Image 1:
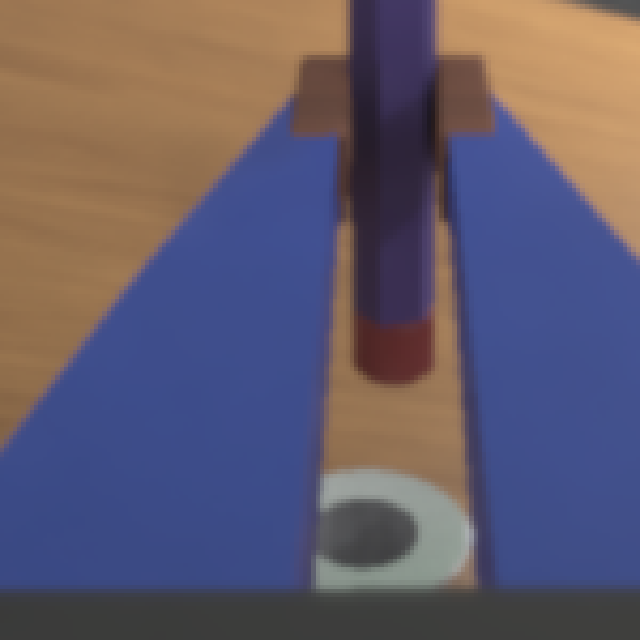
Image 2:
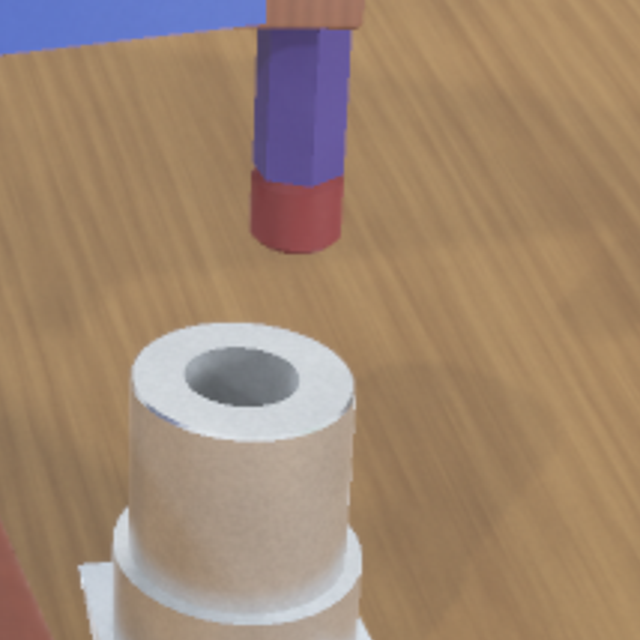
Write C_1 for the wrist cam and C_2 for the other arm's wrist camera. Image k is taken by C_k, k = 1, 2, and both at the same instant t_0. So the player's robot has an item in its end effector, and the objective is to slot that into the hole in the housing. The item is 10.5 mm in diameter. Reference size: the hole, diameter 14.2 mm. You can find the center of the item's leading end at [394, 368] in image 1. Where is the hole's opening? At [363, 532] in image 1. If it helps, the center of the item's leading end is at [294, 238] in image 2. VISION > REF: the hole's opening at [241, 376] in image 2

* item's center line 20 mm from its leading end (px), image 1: [393, 226]
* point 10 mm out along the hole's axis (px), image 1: [362, 467]
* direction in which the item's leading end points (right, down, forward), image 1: [0.01, 0.92, 0.38]
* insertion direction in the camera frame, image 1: [0.01, 0.92, 0.38]
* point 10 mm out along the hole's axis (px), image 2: [244, 305]
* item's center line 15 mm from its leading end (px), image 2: [299, 120]
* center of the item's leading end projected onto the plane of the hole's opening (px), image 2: [287, 394]
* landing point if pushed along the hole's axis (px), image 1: [394, 506]
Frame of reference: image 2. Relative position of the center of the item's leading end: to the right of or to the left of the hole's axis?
right
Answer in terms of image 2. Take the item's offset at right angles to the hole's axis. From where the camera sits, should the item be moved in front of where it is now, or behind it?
behind
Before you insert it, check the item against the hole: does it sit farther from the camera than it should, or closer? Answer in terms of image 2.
Closer
